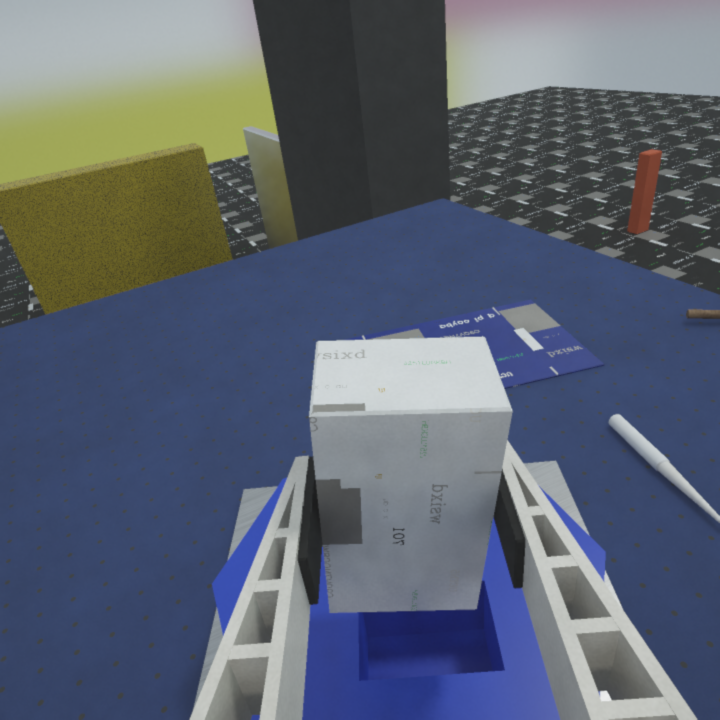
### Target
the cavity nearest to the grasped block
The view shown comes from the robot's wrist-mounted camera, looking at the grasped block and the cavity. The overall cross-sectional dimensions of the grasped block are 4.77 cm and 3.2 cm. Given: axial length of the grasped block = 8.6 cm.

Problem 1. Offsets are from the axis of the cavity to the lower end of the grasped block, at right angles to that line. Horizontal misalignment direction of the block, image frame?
left
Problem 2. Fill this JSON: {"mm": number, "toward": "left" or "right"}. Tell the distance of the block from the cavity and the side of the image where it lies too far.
{"mm": 7.2, "toward": "left"}
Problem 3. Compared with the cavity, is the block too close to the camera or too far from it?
Too far
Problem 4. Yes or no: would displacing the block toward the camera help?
Yes
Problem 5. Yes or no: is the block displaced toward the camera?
No
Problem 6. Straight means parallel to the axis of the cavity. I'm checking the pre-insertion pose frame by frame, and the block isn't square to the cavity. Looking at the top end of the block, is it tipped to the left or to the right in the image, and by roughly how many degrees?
To the right, about 5°
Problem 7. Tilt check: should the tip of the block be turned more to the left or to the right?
right
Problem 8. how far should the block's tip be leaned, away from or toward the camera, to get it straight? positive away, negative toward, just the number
-2°
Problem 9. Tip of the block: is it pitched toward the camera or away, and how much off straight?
Away, 2°
